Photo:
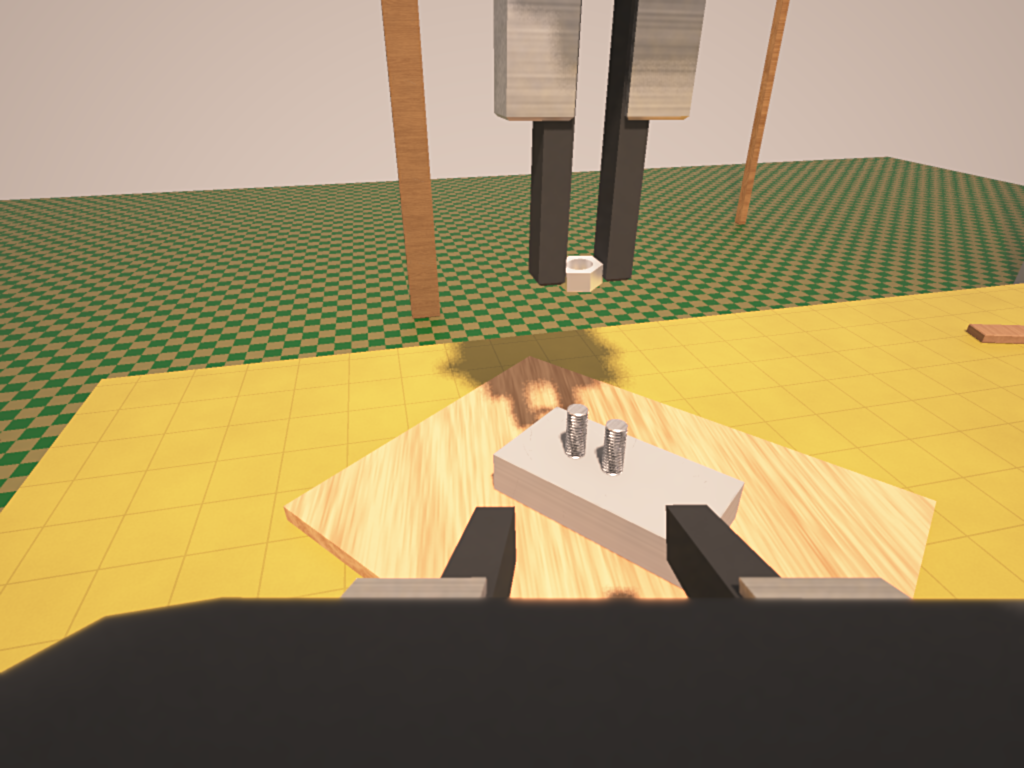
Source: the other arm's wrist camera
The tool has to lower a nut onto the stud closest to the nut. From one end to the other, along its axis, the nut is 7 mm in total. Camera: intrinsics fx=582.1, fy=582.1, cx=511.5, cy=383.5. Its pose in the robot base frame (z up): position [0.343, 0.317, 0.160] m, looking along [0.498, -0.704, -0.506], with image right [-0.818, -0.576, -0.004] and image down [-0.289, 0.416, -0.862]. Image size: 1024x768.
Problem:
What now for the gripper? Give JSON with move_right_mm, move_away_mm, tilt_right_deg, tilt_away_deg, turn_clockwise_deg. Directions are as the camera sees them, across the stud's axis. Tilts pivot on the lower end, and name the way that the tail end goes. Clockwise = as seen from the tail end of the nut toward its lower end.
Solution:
{"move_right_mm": 2.1, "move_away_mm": -2.3, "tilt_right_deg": 3, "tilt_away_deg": 6, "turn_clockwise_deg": 0}

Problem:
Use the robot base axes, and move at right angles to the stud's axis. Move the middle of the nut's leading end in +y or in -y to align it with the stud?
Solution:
+y

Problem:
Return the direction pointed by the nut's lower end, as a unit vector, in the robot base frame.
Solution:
[0.01, -0.11, -0.99]

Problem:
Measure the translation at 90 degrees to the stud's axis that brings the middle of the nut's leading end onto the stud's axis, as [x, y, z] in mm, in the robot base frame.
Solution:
[-2.9, 1.1, 0.0]

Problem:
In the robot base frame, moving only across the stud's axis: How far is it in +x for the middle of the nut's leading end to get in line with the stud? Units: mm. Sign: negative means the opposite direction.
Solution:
-2.9
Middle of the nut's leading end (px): [579, 283]
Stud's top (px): [577, 409]
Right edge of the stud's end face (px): [588, 409]
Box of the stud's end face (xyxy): [567, 403, 588, 414]
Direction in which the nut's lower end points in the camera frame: [0.06, 0.81, 0.59]
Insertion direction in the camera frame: [0.00, 0.86, 0.51]

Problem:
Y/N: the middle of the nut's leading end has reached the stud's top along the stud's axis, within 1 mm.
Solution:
No
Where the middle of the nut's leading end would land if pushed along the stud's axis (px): [572, 405]
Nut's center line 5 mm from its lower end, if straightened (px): [580, 268]
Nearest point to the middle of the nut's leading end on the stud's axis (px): [585, 286]
